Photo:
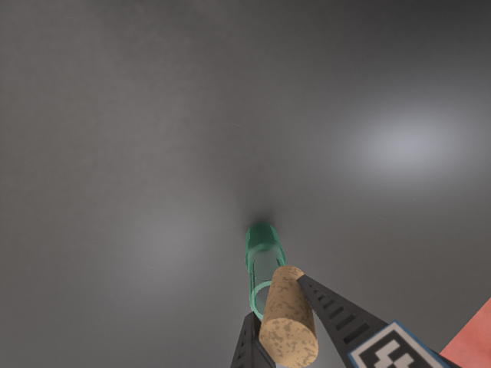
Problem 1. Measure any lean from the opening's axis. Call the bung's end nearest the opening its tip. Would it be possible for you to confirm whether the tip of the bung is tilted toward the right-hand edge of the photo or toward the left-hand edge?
It is tilted toward the right-hand edge.
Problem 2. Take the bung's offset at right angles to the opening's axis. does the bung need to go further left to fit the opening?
yes
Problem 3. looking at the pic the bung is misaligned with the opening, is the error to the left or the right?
to the right
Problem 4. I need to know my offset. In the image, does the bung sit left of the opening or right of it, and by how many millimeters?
Right of it, 14.5 mm
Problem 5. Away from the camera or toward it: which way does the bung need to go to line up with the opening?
away
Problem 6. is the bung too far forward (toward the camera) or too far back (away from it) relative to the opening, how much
too far forward, 15.5 mm
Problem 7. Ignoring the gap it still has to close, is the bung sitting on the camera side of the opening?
Yes
